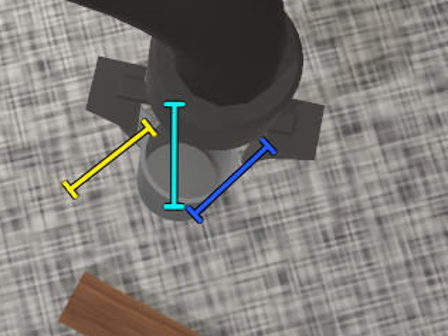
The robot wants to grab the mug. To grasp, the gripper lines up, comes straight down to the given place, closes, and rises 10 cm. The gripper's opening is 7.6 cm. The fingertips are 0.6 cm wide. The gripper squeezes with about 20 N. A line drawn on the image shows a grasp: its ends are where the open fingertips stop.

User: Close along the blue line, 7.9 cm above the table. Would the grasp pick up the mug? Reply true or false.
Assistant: false
